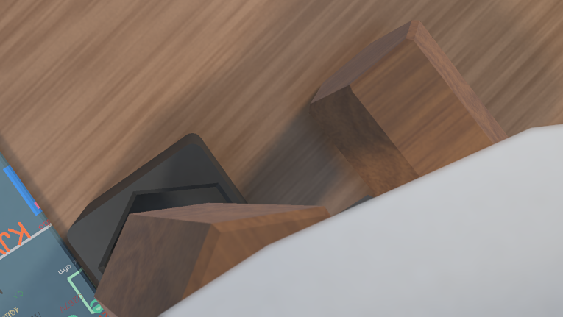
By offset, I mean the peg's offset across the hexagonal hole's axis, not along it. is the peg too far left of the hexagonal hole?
yes
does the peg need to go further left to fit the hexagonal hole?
no
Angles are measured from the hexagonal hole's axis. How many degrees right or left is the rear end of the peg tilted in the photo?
17° right.
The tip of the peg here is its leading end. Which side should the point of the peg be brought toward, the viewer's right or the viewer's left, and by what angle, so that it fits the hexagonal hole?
The viewer's right, 17°
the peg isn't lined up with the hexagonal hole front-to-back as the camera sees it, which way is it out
back, away from the camera
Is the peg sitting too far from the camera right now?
Yes
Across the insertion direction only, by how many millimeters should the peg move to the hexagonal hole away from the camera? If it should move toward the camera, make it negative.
-1.4 mm
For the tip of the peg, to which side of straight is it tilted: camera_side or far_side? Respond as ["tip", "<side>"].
["tip", "far_side"]
